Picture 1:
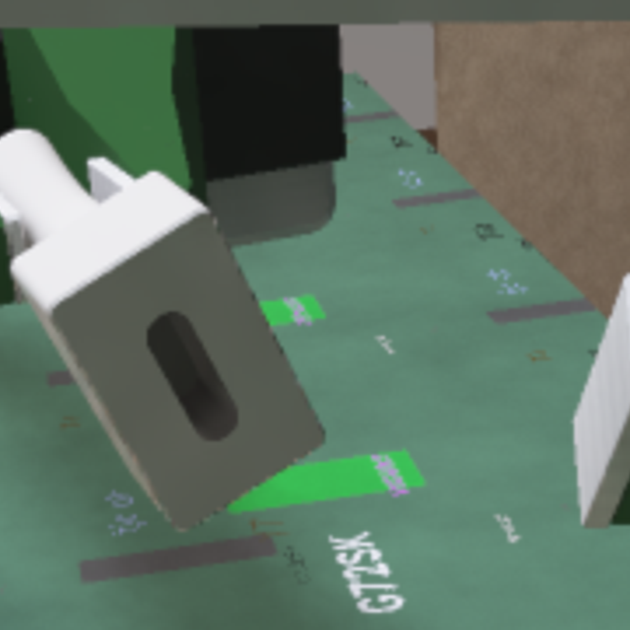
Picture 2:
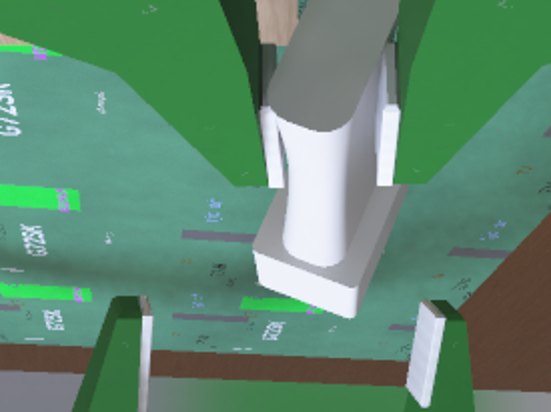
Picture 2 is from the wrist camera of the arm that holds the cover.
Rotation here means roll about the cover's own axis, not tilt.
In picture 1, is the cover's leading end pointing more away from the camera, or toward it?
Toward

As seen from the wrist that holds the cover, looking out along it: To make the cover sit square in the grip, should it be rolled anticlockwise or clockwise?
Anticlockwise
